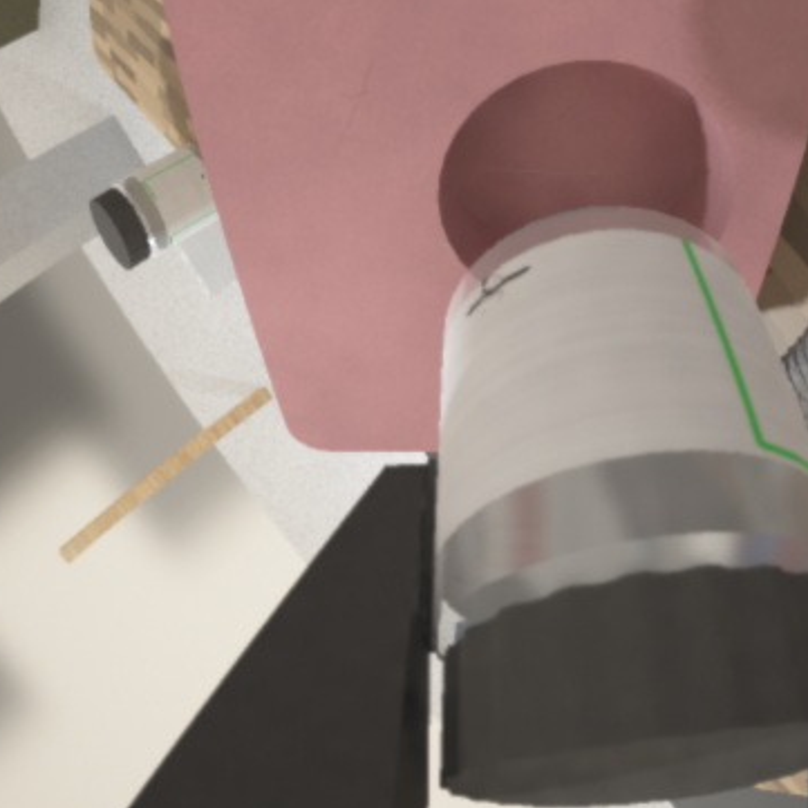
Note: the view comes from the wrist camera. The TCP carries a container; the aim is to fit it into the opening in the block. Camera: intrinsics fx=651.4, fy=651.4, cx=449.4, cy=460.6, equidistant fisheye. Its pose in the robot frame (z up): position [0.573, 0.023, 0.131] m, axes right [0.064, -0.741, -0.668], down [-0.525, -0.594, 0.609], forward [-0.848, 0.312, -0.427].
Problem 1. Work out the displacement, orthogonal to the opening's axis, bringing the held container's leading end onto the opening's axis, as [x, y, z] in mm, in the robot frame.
[7.1, 0.1, -0.7]

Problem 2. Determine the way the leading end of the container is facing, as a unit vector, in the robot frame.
[-0.09, 0.65, -0.76]

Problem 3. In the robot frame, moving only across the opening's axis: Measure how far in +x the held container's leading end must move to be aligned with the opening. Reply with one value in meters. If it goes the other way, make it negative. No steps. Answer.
0.0071

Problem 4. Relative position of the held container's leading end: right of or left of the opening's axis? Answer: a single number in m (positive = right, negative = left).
-0.0032

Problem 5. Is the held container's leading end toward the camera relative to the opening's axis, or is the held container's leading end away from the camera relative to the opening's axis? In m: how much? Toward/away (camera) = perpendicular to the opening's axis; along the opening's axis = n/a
away, 0.0064 m

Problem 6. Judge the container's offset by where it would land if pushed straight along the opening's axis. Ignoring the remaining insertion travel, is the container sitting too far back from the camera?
Yes.

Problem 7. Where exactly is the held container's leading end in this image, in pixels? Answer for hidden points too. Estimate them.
(598, 330)

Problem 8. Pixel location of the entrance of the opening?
(590, 202)

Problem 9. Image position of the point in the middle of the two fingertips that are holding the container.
(622, 481)

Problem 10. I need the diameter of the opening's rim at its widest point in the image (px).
298 px

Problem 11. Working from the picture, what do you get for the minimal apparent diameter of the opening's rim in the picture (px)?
252 px

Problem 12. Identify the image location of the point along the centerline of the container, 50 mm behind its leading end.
(653, 689)

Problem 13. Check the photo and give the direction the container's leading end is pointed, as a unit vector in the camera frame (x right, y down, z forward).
[0.02, -0.80, 0.60]

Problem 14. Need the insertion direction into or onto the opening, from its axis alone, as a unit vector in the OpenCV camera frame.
[0.03, -0.80, 0.60]

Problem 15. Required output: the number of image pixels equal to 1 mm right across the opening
6.2

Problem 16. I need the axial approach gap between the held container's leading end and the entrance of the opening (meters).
0.0232 m

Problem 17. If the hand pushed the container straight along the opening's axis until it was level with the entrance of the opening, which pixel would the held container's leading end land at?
(579, 238)

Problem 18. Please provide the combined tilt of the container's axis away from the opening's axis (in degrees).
0.2 degrees
